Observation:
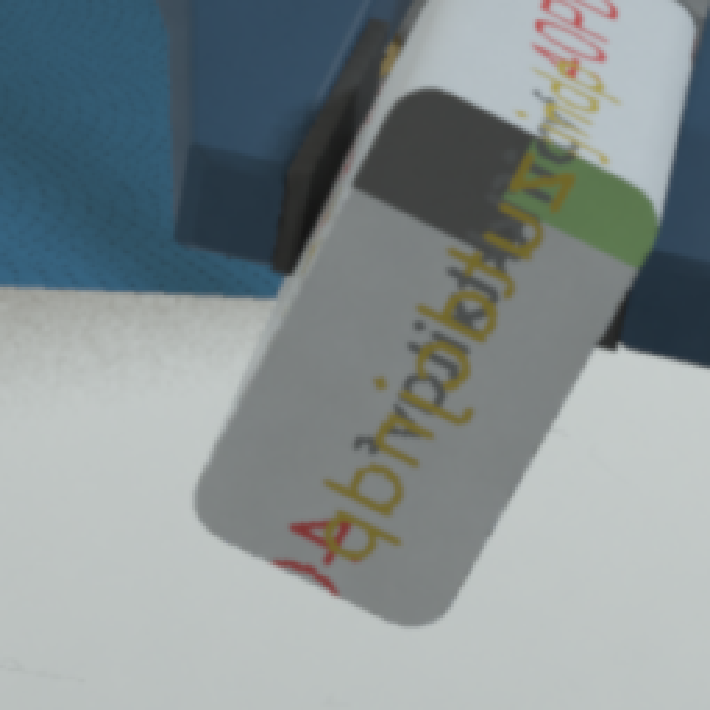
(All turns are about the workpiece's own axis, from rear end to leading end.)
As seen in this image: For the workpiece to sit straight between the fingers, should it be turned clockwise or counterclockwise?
counterclockwise
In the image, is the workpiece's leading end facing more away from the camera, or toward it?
toward
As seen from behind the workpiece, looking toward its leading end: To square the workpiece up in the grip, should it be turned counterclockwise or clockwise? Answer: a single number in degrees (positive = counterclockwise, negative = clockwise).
-15
